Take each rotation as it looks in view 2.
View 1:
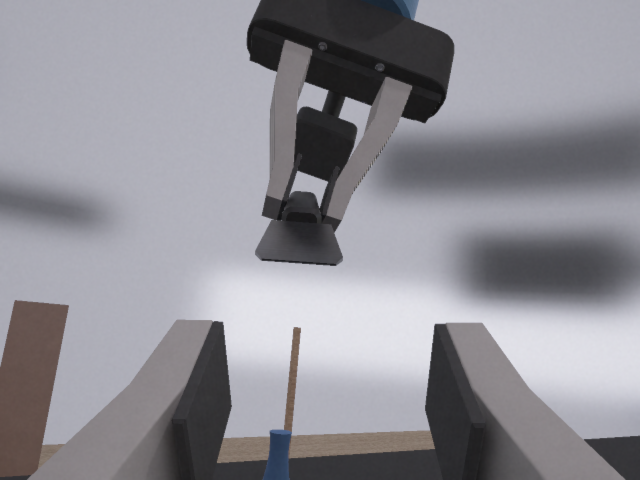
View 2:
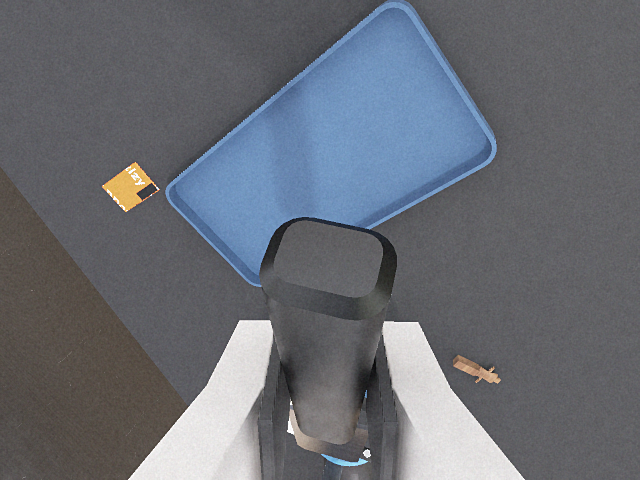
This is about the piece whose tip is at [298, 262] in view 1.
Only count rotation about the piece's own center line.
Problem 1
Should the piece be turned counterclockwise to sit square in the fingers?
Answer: yes
